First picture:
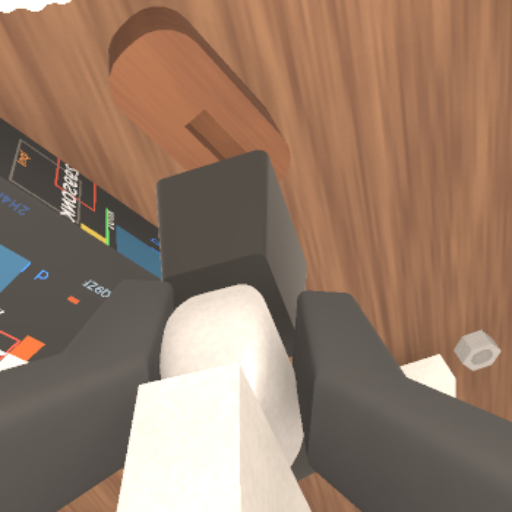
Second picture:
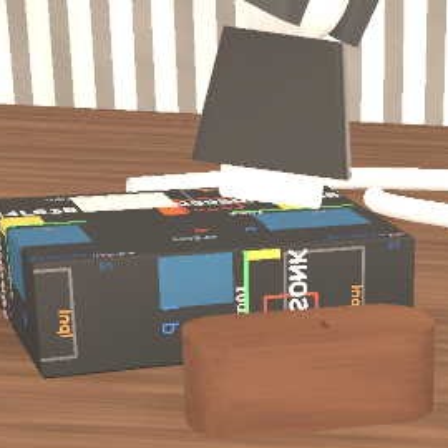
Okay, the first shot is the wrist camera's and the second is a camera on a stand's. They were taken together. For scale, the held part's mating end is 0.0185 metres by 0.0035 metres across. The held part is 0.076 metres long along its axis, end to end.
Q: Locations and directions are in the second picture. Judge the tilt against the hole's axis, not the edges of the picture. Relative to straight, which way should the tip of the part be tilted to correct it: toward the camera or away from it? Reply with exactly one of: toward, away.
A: away
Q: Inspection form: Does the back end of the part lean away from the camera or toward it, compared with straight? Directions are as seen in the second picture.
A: The back end leans 9° away from the camera.
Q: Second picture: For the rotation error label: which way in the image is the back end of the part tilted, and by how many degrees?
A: Right, 7°
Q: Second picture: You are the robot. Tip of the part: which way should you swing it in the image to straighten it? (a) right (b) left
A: a
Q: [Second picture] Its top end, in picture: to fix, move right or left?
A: left
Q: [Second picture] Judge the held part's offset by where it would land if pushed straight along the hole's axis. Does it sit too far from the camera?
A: Yes.
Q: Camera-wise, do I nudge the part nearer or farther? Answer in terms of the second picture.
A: nearer
